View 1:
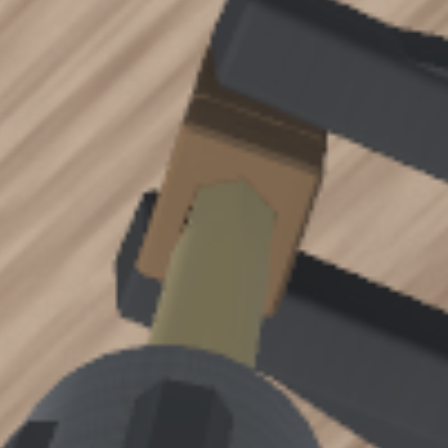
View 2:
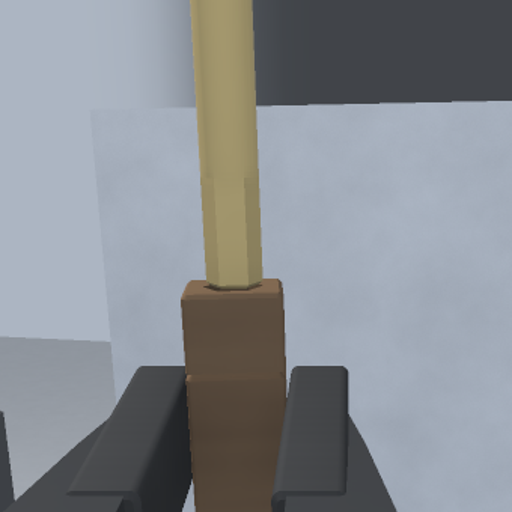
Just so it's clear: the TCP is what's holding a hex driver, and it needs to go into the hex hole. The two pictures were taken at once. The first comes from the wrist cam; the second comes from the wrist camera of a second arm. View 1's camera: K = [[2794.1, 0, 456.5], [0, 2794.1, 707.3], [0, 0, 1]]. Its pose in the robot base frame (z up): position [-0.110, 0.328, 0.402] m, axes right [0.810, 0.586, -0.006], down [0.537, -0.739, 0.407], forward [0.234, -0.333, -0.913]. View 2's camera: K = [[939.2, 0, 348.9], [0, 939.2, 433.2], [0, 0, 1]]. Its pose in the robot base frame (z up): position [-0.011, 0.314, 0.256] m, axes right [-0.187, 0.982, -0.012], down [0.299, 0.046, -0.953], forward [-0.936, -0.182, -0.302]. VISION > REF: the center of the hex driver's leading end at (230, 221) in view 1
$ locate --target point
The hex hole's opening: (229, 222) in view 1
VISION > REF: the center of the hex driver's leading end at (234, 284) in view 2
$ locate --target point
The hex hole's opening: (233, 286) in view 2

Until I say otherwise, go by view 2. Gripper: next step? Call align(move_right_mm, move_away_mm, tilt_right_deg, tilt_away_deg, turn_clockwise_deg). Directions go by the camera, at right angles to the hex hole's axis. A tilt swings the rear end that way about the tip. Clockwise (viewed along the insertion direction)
align(-0.2, 0.0, 0, 0, 0)
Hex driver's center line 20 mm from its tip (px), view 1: (208, 320)
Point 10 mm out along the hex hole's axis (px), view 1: (219, 269)
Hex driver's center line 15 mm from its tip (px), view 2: (226, 119)
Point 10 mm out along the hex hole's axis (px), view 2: (227, 178)
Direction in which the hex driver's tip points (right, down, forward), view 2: [0.01, 0.95, 0.33]
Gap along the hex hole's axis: 0.2 mm
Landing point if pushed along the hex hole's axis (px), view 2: (234, 286)
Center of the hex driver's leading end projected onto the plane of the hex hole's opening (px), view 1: (230, 220)

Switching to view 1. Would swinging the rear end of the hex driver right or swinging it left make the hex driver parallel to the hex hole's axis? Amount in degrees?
0 degrees
